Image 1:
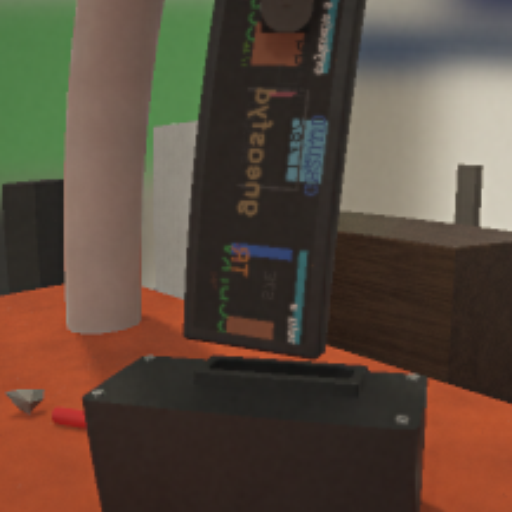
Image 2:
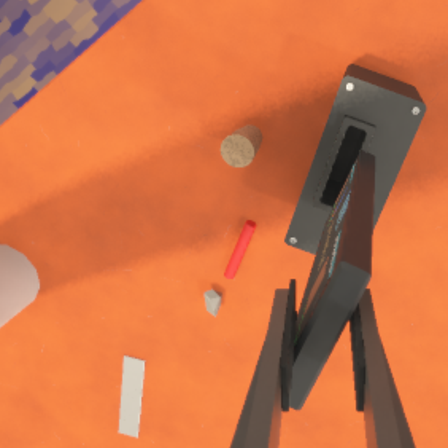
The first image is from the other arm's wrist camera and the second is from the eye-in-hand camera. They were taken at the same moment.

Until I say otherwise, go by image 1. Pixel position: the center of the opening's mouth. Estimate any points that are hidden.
(280, 367)
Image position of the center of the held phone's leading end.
(252, 347)
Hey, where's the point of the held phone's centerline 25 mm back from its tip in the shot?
(257, 274)
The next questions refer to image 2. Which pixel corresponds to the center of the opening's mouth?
(342, 168)
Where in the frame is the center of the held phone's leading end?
(350, 190)
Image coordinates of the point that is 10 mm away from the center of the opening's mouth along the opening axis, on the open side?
(341, 174)
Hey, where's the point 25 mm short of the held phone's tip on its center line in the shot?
(346, 207)
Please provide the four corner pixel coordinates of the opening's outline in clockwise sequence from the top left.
(348, 125), (367, 131), (336, 208), (319, 202)
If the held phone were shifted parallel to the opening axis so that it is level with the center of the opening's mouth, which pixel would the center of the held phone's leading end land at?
(350, 183)
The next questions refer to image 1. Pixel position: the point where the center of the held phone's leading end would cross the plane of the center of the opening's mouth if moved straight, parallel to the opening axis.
(253, 373)
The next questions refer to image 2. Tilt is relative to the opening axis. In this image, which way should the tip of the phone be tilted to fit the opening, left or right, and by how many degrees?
Left, 2 degrees
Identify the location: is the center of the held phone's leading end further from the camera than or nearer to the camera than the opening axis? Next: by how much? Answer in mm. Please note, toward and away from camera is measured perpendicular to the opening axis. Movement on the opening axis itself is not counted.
Further, 9 mm
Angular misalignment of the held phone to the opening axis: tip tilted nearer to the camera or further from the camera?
Further
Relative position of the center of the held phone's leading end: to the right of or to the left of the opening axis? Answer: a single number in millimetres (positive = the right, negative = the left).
6
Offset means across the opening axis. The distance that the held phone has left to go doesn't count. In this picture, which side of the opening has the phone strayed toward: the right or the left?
It has strayed toward the right.
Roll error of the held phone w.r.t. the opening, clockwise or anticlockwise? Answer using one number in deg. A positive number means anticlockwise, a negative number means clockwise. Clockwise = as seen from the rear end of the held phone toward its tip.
-4
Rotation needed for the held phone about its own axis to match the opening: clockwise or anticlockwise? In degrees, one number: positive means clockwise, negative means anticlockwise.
-4
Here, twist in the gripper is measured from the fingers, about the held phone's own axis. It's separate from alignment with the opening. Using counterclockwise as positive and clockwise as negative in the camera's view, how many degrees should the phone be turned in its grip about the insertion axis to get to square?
+24°
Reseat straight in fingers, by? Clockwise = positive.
-24°
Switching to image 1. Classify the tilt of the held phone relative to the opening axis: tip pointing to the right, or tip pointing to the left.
Left
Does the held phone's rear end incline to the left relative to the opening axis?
No
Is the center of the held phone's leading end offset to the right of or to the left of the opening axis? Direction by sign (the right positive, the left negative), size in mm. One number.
-10
